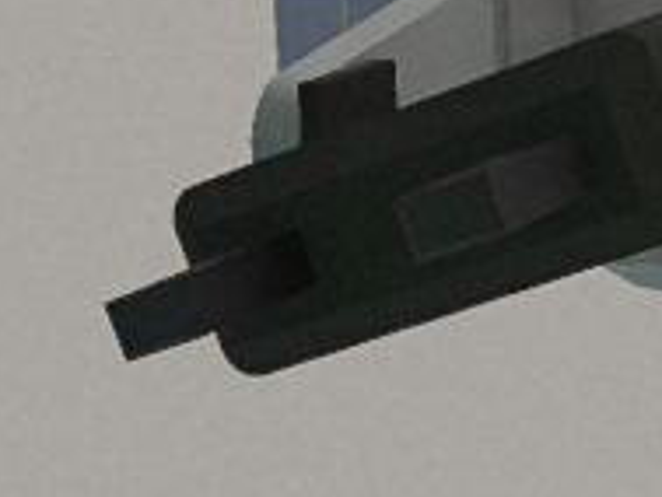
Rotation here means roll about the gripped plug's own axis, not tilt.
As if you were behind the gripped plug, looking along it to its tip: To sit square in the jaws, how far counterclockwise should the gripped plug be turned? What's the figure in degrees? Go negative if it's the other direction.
+19

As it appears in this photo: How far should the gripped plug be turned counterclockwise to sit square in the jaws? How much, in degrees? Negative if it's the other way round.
-19

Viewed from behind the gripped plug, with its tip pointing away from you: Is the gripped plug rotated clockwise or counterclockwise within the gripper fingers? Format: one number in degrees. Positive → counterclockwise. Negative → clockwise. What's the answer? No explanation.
-19
